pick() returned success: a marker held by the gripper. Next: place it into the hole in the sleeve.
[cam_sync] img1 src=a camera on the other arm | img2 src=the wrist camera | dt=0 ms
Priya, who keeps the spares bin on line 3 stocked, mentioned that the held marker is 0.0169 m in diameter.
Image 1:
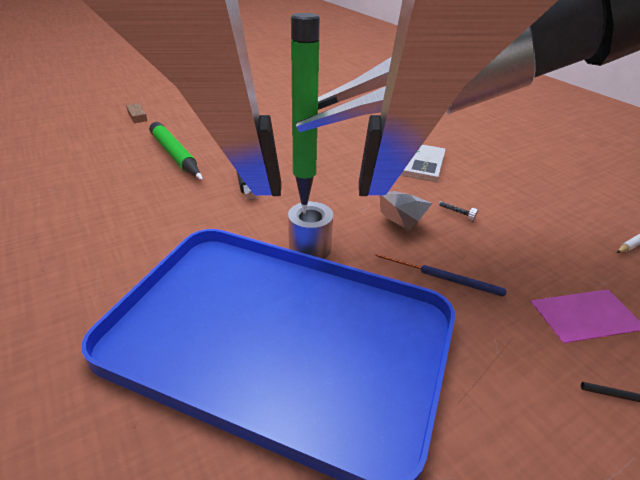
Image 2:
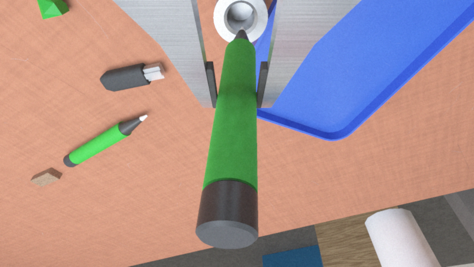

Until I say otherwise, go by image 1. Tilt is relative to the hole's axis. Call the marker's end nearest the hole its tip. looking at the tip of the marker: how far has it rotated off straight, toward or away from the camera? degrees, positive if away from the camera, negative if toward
-2.6°
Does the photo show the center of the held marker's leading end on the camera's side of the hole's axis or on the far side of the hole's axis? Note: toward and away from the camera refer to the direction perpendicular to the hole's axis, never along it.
camera's side
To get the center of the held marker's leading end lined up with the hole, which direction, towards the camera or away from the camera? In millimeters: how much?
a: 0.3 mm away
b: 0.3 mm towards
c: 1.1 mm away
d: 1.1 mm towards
c
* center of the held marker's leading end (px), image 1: [304, 212]
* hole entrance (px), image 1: [310, 214]
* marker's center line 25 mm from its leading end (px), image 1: [304, 183]
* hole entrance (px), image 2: [240, 18]
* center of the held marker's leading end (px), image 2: [242, 27]
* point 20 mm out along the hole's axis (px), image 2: [241, 32]
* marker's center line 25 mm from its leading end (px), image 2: [240, 45]
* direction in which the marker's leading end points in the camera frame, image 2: [0.05, -0.71, 0.70]
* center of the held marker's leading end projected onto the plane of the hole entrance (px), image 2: [242, 26]
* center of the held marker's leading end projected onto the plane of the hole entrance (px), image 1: [304, 214]
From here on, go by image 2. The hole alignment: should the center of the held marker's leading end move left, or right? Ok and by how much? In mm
0.8 mm left
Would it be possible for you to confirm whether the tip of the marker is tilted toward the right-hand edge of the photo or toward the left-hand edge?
It is tilted toward the right-hand edge.
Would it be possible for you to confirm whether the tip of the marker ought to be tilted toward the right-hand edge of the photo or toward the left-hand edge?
It ought to be tilted toward the left-hand edge.
